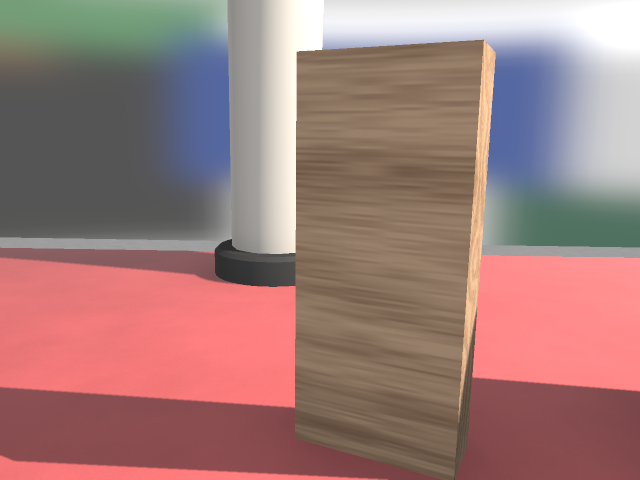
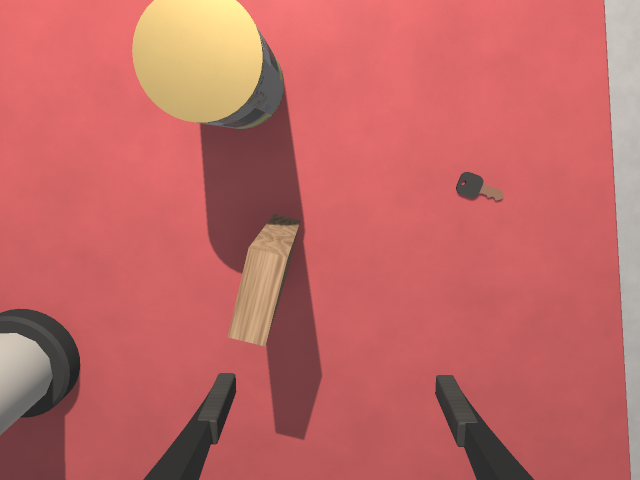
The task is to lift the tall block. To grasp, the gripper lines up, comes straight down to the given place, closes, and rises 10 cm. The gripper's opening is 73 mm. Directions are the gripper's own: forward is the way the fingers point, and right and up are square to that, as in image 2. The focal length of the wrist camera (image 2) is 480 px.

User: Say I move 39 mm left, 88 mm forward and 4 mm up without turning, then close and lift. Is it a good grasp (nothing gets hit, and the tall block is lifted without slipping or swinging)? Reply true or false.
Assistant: false
